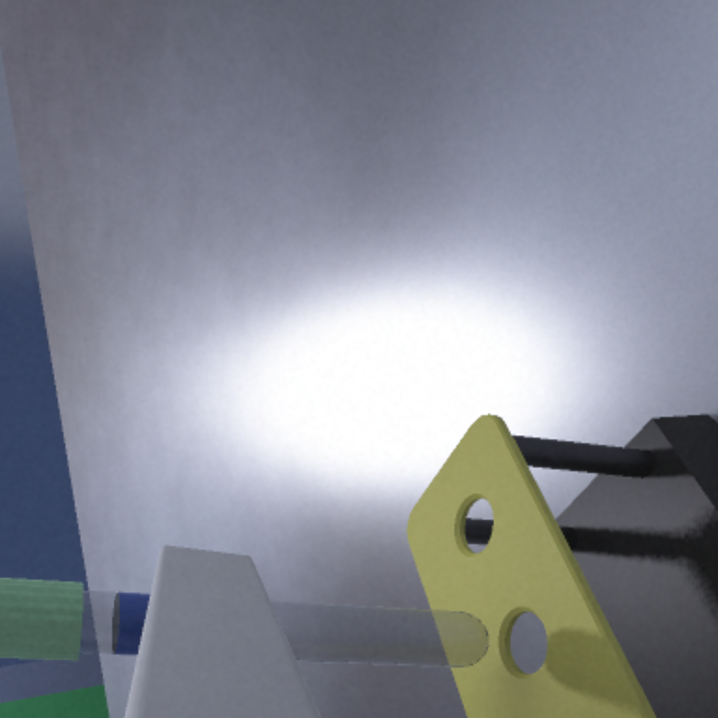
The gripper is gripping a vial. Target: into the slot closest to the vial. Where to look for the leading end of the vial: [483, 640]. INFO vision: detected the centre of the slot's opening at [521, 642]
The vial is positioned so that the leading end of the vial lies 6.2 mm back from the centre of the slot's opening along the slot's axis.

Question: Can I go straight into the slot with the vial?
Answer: Yes. It's lined up and straight, so guide it straight in.
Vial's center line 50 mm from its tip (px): [150, 624]
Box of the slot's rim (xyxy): [501, 611, 543, 674]
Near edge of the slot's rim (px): [543, 643]
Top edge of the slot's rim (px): [521, 611]
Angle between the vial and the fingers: 80 deg
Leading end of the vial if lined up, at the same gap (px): [484, 640]
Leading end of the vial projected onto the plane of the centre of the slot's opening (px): [520, 642]
